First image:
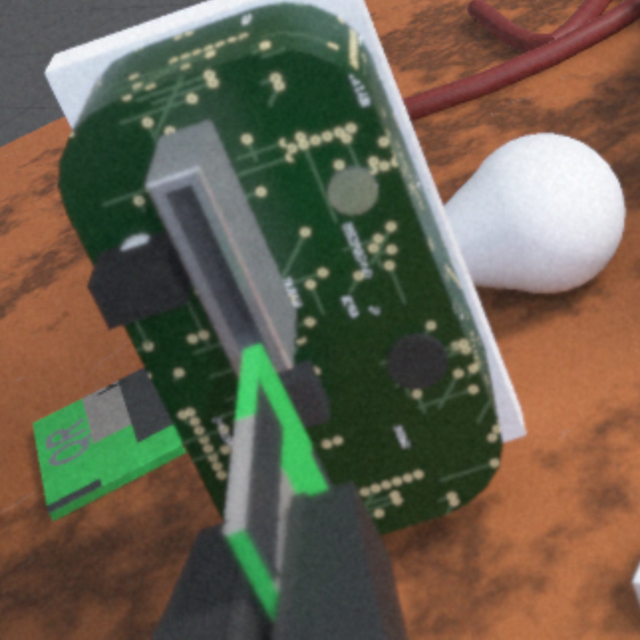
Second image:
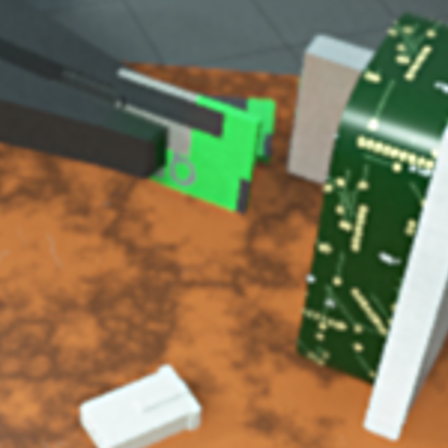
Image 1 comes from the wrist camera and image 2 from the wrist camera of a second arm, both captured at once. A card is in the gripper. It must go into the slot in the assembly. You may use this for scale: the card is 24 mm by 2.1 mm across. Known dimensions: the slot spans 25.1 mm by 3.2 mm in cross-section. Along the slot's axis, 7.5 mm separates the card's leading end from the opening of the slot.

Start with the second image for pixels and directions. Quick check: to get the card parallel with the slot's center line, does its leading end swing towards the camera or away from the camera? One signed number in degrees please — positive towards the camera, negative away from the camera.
1

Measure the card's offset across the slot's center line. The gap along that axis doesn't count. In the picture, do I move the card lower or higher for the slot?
Move it higher in the picture.

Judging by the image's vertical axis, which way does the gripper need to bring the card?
Up

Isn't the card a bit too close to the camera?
No

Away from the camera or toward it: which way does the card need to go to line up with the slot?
toward
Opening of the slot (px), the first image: (221,281)
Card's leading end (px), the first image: (294,429)
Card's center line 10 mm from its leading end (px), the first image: (292,483)
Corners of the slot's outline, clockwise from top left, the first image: (164,193), (191,184), (274,363), (249,371)
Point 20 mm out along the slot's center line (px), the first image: (205,378)
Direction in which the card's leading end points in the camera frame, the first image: [-0.08, -0.35, 0.93]
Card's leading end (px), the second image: (253,168)
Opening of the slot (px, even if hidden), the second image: (301,105)
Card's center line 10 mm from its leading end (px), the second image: (209,152)
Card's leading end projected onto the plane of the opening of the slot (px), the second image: (286,180)
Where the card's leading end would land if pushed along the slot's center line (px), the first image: (296,392)

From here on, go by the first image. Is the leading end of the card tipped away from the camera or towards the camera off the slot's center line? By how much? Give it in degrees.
1° away

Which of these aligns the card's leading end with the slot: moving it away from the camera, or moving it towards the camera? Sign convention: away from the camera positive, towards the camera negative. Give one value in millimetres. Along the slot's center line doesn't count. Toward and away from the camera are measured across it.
-14
